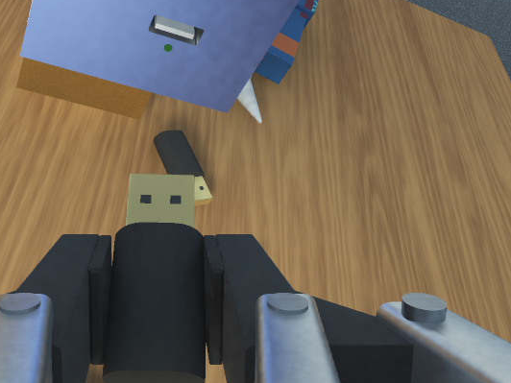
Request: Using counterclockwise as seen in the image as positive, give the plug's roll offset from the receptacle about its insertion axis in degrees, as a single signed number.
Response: 20.3

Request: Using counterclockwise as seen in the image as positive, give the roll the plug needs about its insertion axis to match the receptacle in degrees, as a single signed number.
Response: -20.3

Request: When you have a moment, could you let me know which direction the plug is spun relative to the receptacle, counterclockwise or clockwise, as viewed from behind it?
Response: Counterclockwise

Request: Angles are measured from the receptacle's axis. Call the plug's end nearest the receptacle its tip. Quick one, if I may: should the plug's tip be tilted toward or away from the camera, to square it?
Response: Away

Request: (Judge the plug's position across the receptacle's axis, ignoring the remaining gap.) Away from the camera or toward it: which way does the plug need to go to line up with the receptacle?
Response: toward

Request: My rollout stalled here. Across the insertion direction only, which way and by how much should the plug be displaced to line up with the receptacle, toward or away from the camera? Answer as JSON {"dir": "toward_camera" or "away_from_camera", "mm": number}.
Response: {"dir": "toward_camera", "mm": 2.7}

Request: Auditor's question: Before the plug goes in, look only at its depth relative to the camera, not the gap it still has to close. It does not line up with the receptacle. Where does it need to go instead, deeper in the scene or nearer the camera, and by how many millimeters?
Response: Nearer the camera, 2.7 mm

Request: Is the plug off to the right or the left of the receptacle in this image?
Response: The left

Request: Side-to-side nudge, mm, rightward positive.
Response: 3.0 mm
